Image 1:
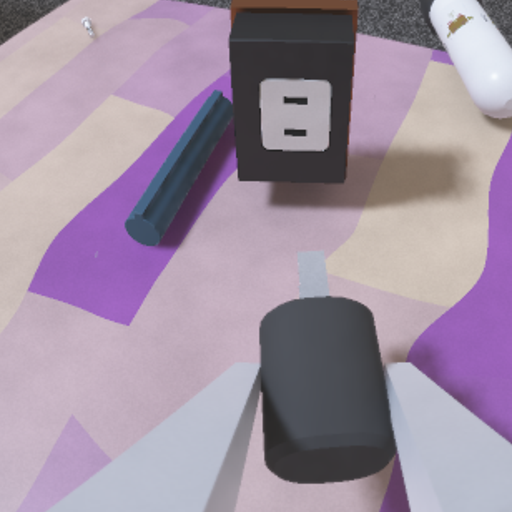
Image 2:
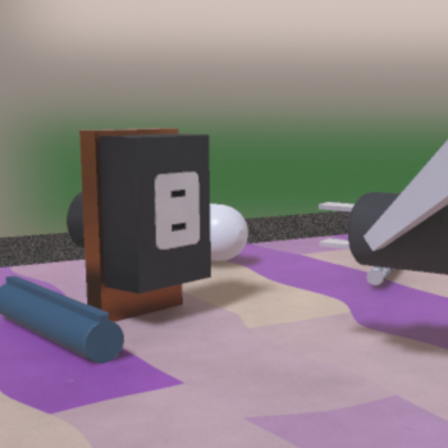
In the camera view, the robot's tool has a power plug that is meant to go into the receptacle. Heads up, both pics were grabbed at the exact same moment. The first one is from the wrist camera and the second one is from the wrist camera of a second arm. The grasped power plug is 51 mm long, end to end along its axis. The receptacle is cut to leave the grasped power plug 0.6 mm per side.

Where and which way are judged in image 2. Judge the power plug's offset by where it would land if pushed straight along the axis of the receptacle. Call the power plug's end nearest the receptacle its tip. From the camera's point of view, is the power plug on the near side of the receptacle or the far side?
The far side.
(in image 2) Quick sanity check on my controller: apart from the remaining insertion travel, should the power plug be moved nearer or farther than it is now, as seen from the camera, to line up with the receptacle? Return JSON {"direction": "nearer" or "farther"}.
{"direction": "nearer"}
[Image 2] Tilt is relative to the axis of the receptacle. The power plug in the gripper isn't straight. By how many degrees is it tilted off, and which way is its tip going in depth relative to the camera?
5°, tip toward the camera
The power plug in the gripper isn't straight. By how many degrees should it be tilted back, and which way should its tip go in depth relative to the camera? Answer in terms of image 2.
5°, tip away from the camera
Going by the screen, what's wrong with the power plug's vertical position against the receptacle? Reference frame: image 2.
It's high
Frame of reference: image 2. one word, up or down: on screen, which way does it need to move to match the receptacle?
down
